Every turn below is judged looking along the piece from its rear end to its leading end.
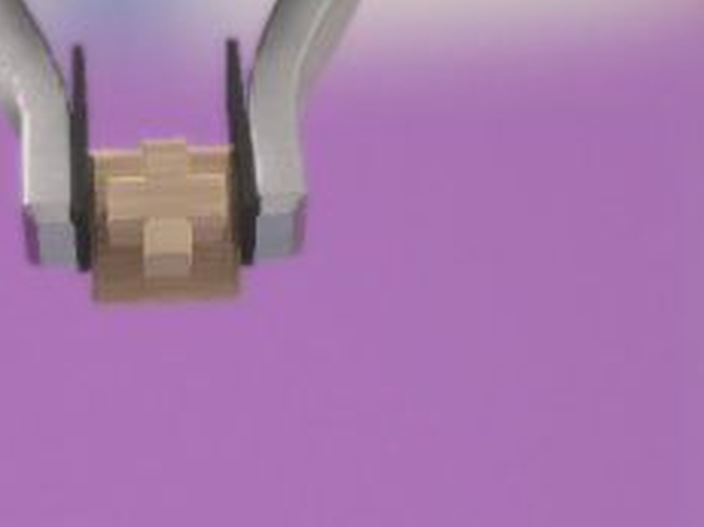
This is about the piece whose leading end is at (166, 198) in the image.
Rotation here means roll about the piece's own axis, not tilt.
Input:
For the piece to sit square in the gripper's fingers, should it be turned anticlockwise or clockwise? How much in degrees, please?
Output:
0 degrees
